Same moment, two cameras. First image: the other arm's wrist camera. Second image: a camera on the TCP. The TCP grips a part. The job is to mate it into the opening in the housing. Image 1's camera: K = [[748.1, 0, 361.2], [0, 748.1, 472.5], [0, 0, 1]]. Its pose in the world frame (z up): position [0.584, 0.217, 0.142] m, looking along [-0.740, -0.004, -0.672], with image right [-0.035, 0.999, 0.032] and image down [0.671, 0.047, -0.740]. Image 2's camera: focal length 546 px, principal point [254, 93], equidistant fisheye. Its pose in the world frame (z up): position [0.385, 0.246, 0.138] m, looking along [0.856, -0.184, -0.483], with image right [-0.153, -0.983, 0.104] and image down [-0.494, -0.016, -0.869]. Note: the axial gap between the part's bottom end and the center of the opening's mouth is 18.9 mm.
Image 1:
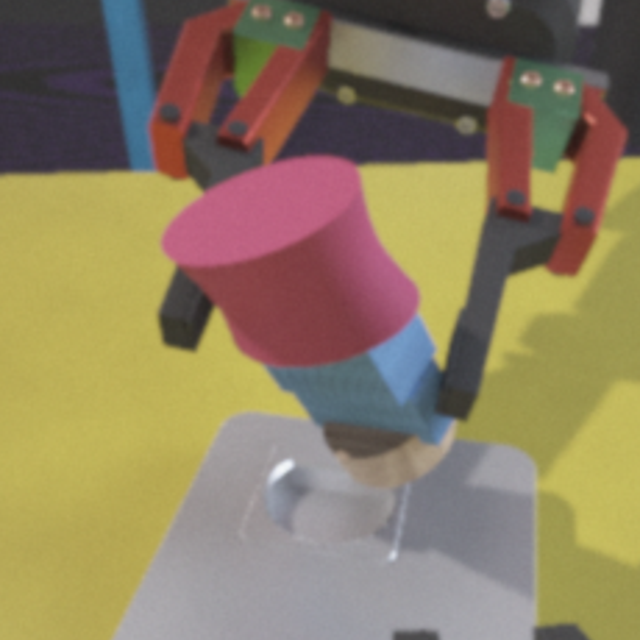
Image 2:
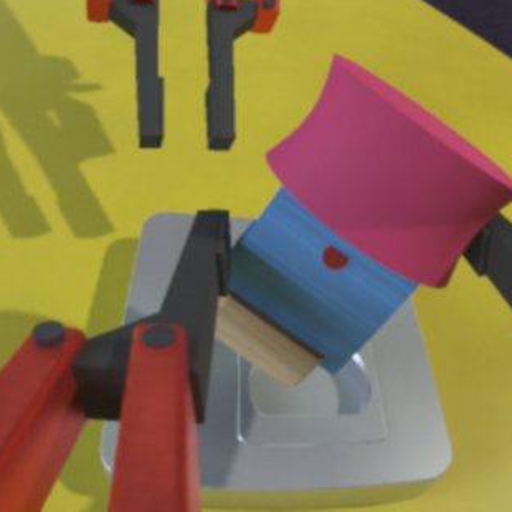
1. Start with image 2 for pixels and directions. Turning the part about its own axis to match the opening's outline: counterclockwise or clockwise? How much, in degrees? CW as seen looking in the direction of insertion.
23.9° counterclockwise
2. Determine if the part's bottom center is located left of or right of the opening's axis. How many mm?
14.7 mm left
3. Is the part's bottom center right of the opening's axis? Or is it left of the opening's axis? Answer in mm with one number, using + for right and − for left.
-14.7
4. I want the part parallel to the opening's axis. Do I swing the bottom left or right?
Right
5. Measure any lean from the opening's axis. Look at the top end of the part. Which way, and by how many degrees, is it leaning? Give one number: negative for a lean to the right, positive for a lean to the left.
-22.5°
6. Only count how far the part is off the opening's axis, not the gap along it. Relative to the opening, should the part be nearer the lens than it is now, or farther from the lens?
Farther
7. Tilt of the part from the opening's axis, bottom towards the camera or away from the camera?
Towards
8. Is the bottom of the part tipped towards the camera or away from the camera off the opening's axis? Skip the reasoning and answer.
Towards
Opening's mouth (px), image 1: [330, 494]
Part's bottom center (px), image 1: [400, 440]
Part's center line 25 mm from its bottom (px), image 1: [350, 362]
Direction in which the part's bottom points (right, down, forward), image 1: [0.44, 0.60, 0.67]
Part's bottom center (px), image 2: [256, 341]
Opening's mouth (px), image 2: [309, 381]
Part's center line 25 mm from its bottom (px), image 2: [321, 266]
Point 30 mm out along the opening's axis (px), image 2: [333, 311]
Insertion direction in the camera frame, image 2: [-0.10, 0.87, 0.48]
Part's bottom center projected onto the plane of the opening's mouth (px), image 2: [248, 383]
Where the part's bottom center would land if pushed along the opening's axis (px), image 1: [394, 501]
